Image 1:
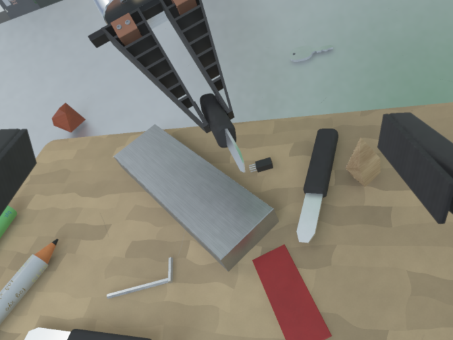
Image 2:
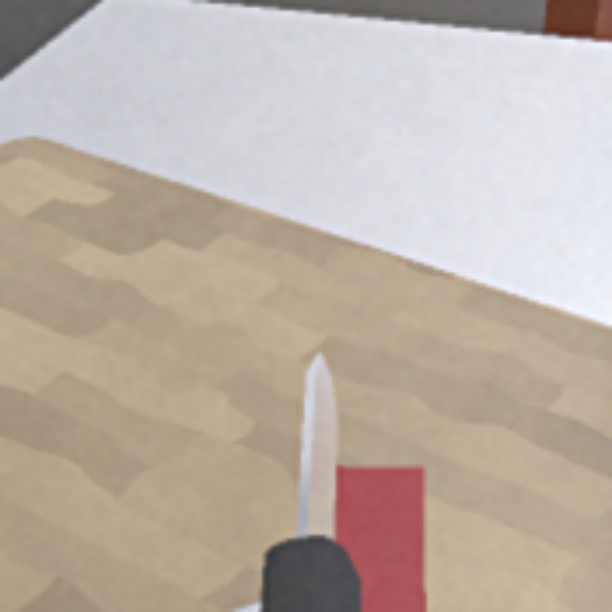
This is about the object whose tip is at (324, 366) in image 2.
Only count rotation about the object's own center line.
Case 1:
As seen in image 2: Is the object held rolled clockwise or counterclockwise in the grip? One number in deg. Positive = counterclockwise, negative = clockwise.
+18

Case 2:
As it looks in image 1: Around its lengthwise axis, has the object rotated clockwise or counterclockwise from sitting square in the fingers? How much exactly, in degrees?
clockwise, 18°
